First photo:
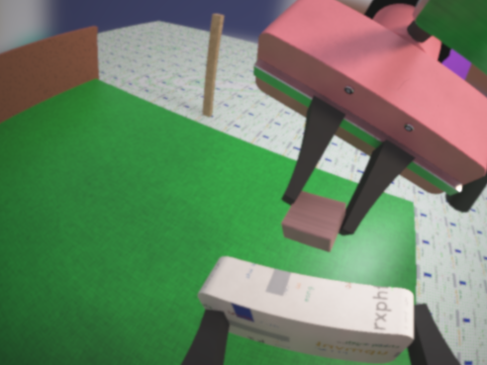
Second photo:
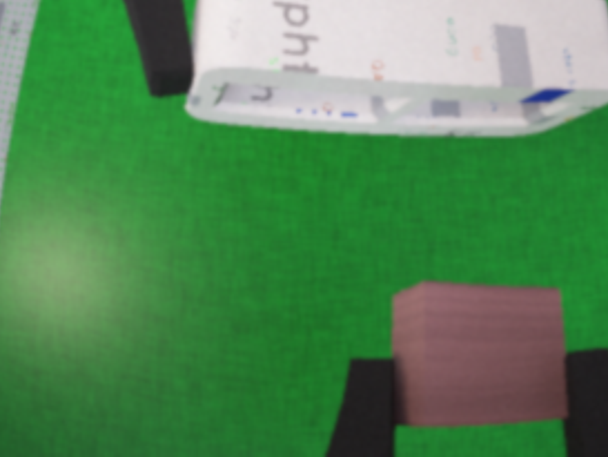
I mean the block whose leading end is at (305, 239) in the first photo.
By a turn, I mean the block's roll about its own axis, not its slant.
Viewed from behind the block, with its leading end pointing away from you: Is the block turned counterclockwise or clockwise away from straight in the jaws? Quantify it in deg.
25° clockwise

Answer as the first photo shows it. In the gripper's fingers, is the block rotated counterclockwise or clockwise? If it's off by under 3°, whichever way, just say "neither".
Counterclockwise

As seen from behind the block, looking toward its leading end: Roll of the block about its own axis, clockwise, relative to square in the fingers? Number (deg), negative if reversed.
+25

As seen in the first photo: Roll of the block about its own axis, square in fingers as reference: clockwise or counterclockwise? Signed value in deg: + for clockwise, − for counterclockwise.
-25
